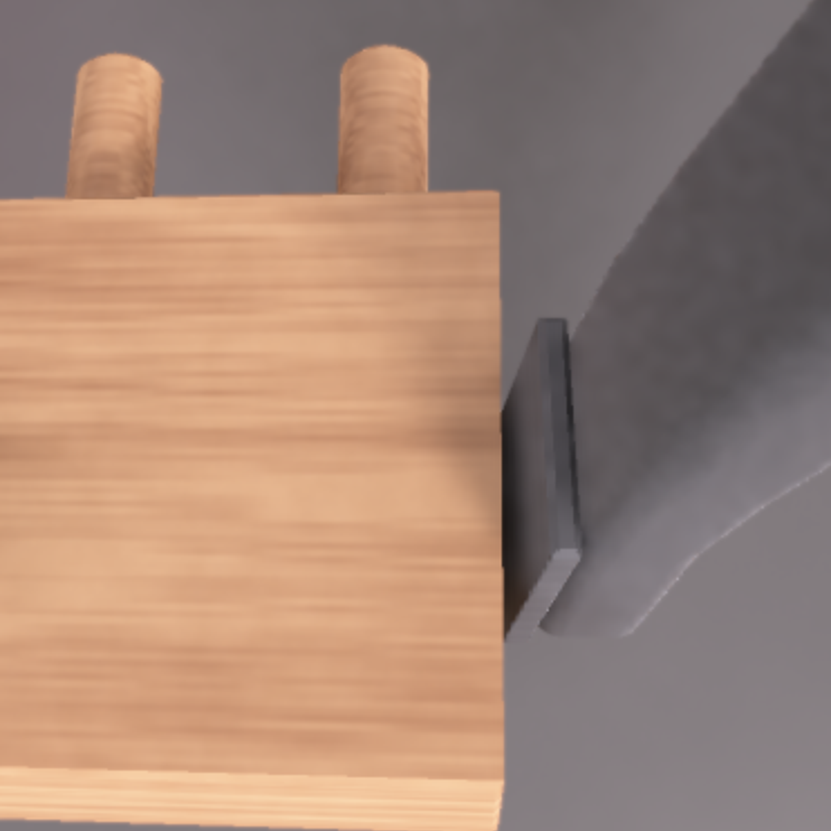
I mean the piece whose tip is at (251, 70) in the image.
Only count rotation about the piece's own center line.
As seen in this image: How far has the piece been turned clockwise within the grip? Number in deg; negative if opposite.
-6

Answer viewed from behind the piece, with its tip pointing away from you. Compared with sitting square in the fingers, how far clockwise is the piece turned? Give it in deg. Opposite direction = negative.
-6

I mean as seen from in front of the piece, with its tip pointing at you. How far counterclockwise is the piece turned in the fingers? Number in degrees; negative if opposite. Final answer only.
-6
